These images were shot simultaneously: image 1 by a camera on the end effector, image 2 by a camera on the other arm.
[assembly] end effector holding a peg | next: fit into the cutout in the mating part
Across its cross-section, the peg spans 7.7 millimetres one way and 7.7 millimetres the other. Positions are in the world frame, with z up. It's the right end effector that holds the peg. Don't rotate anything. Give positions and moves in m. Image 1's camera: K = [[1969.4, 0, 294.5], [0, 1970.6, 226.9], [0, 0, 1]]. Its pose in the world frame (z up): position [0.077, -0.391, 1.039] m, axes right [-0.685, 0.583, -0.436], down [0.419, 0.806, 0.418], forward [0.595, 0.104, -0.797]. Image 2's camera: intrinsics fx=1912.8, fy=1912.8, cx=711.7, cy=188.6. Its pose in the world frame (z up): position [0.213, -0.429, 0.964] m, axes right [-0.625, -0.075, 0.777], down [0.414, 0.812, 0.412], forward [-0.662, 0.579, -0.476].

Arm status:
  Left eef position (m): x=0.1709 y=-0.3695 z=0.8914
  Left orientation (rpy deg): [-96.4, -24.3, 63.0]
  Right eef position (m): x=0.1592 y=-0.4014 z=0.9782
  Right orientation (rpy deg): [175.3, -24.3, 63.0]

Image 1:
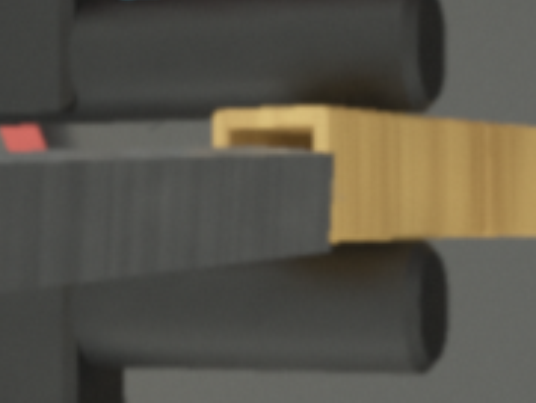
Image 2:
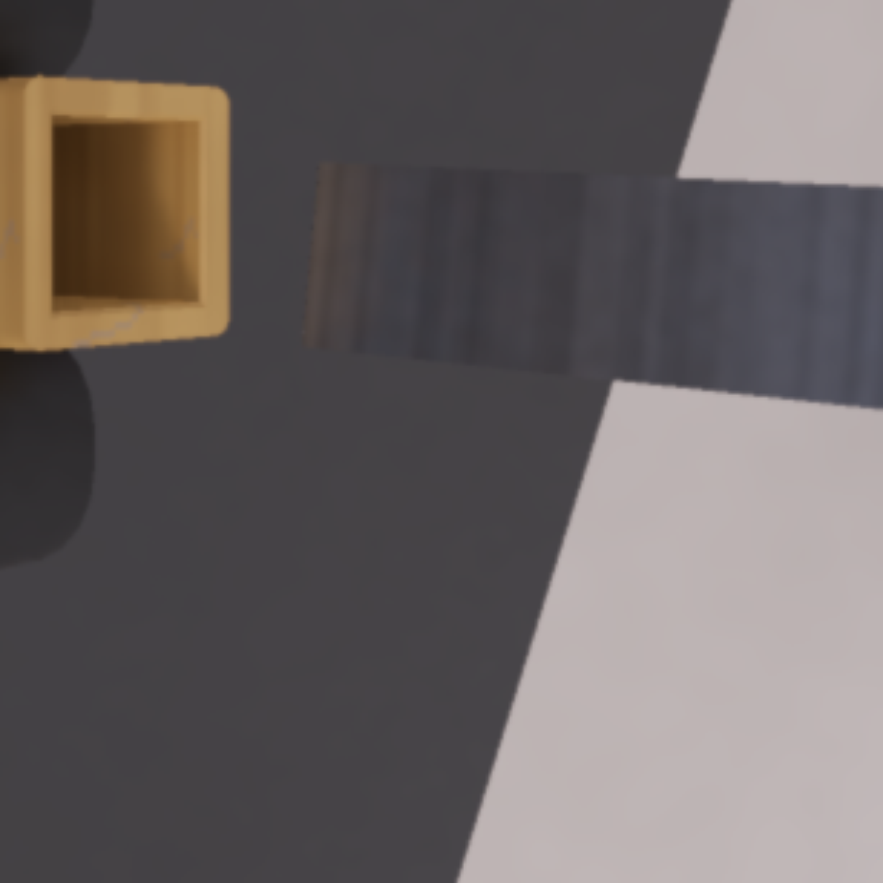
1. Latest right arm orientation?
[175.3, -24.3, 63.0]
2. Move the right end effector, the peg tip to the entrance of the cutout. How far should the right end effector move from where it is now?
x=0.0061 y=-0.0017 z=-0.0079
